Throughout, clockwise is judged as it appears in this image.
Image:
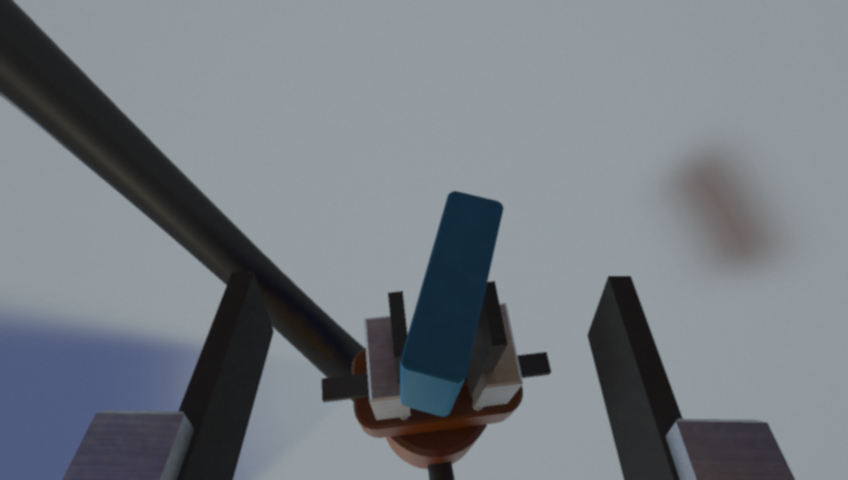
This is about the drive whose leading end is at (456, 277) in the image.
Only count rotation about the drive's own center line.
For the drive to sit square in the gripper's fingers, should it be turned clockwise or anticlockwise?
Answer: Anticlockwise
